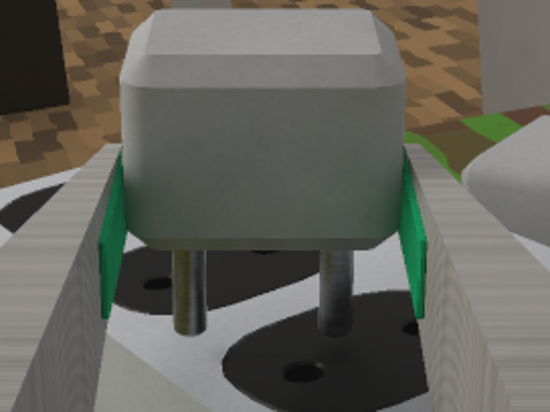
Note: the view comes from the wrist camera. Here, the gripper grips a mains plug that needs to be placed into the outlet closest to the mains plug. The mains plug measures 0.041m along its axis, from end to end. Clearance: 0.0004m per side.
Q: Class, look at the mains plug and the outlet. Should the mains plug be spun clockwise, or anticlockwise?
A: anticlockwise
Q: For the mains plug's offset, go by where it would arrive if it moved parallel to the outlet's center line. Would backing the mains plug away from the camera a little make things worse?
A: Yes
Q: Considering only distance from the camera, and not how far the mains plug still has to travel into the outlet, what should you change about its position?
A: Move it closer to the camera
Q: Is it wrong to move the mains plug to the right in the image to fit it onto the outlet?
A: No
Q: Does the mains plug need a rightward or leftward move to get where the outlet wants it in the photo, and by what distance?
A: Rightward, 13.0 mm
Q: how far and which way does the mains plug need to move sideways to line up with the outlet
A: 13.0 mm right
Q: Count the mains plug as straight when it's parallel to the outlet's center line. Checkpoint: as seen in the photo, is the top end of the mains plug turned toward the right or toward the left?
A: right
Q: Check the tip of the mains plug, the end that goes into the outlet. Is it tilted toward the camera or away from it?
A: Away from it
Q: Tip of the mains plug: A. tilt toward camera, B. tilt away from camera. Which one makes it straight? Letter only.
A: A
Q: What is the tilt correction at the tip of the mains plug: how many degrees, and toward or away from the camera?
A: 4° toward the camera
